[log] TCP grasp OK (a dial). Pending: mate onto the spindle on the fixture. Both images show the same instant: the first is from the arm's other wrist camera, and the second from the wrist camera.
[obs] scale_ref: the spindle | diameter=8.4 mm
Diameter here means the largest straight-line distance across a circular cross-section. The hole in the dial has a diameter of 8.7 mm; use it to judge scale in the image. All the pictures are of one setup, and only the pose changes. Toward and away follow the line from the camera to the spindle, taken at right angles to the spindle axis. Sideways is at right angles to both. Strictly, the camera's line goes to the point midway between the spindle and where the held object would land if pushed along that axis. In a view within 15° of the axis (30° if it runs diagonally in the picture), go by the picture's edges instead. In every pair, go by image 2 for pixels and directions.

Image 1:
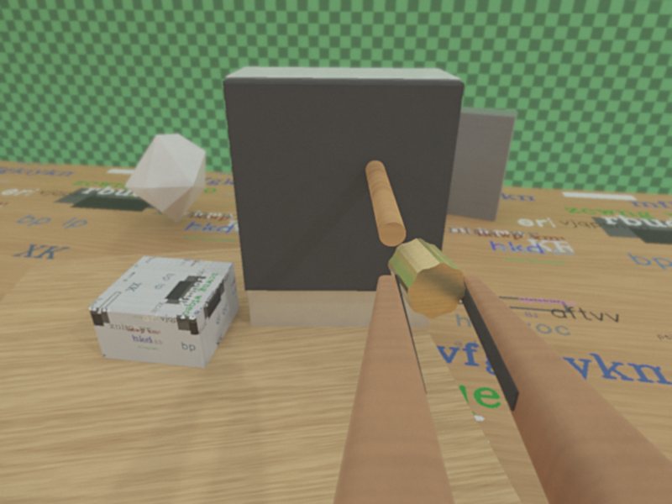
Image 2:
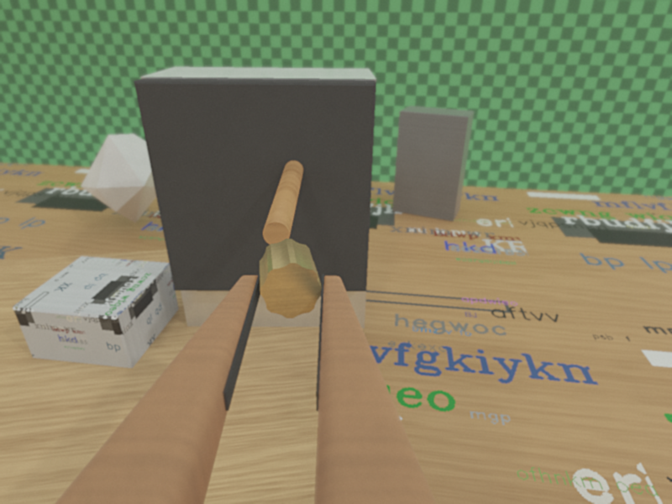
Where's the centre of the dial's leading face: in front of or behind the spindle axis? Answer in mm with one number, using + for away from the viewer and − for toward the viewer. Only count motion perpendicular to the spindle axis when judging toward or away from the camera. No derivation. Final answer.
1
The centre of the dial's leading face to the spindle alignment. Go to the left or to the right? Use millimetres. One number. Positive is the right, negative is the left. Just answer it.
-5

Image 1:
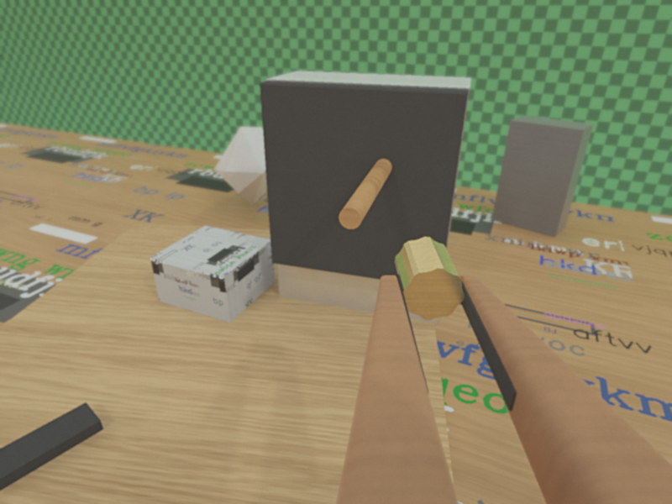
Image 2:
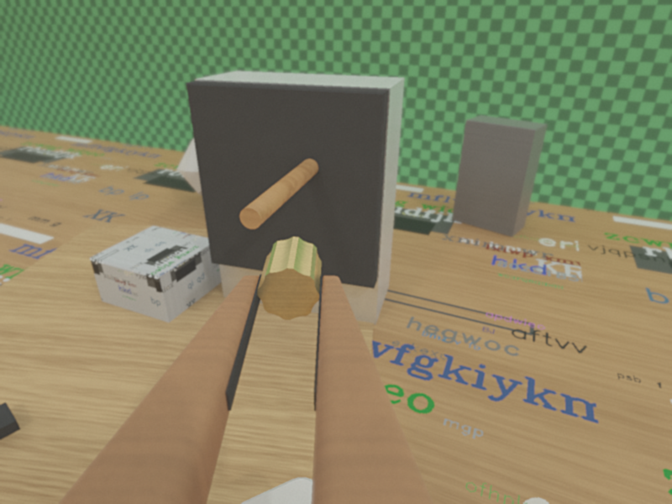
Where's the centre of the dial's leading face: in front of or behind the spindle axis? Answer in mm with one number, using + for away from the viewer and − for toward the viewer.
-22
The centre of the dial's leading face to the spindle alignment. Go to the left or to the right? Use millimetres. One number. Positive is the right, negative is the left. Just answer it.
-19
